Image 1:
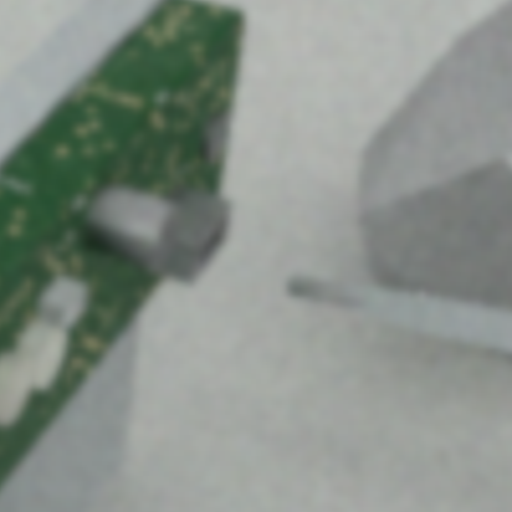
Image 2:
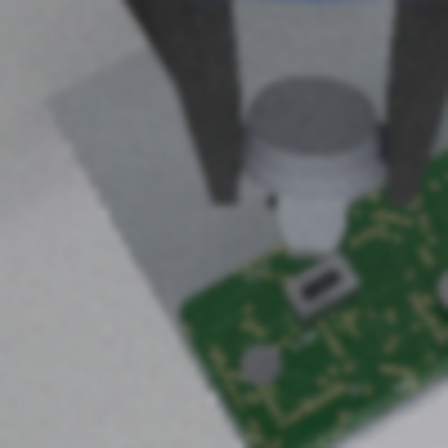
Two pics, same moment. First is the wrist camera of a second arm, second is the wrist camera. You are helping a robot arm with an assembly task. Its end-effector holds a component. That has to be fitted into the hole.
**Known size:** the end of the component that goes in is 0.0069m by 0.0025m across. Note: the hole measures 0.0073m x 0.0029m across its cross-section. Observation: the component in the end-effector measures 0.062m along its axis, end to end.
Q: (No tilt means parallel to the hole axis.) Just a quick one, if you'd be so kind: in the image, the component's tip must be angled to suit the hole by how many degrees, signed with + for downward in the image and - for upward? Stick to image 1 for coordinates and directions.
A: -5°
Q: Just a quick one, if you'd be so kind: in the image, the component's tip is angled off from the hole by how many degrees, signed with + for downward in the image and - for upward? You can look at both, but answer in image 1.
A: +5°
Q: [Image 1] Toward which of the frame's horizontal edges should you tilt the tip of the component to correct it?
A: Toward the top edge
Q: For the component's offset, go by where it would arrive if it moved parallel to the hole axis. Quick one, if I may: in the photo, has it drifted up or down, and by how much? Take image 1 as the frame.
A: Down, 1.7 mm
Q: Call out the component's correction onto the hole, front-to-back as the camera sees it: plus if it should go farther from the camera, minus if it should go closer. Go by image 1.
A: -1.1 mm
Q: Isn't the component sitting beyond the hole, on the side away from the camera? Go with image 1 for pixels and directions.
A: Yes
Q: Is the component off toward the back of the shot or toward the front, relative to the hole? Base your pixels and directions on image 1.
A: Toward the back
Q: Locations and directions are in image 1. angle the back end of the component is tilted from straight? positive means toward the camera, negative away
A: +3°
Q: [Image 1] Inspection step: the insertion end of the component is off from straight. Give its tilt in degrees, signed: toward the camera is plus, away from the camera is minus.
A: -3°
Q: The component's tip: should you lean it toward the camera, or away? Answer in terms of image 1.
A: toward
